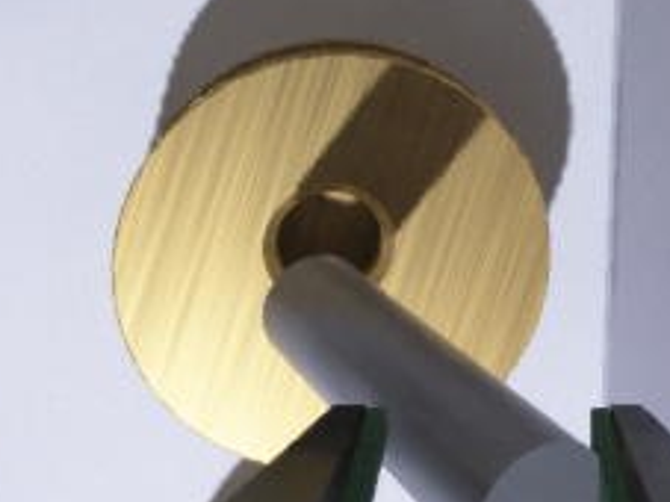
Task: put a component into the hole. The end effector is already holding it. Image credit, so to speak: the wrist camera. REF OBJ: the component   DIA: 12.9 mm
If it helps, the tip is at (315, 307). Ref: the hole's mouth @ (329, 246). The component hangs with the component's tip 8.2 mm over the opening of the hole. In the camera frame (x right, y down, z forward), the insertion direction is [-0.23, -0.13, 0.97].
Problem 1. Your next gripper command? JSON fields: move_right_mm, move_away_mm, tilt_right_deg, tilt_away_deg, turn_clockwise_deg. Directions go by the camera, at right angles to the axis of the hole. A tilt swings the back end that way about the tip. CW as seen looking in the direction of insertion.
{"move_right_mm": 2.1, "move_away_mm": -4.9, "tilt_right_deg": -20, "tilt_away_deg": -3, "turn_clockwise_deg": 0}

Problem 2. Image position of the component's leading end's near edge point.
(313, 256)

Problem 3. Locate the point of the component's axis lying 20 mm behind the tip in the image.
(384, 371)

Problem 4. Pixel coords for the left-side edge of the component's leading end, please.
(262, 320)

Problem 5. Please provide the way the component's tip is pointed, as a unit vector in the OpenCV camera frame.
[-0.55, -0.15, 0.82]

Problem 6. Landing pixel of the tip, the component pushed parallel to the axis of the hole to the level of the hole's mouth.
(314, 285)
